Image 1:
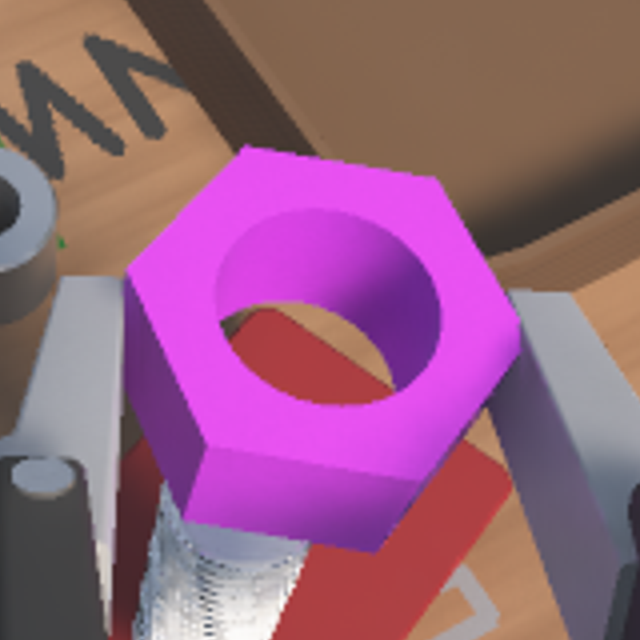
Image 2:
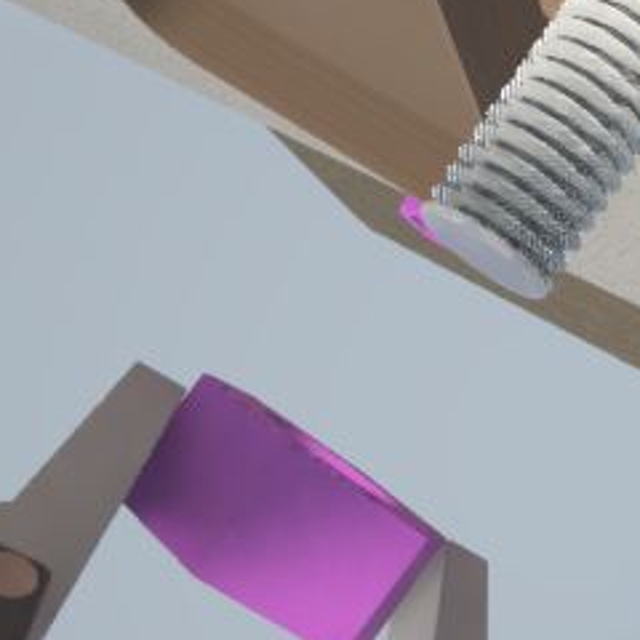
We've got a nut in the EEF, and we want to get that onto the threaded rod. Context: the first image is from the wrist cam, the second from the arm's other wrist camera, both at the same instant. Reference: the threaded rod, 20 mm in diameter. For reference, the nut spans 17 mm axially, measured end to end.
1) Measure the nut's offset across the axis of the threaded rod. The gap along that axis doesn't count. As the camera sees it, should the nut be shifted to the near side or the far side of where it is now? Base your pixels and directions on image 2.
the far side
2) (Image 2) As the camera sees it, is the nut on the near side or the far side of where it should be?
the near side
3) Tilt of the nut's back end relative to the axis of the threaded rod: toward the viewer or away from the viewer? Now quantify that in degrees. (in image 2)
1° away
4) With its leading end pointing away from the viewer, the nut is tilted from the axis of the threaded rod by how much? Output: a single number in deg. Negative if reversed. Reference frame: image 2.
-1
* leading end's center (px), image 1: (293, 390)
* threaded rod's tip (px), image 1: (245, 489)
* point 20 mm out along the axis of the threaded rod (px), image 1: (268, 419)
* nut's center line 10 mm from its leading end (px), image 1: (313, 341)
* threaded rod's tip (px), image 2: (480, 256)
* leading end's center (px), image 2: (334, 460)
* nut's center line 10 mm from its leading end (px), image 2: (284, 527)
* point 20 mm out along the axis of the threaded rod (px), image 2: (391, 385)
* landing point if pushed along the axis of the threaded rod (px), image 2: (479, 251)
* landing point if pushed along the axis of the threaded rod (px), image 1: (252, 507)
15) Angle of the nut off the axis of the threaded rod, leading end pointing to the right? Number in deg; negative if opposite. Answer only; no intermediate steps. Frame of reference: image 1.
-2
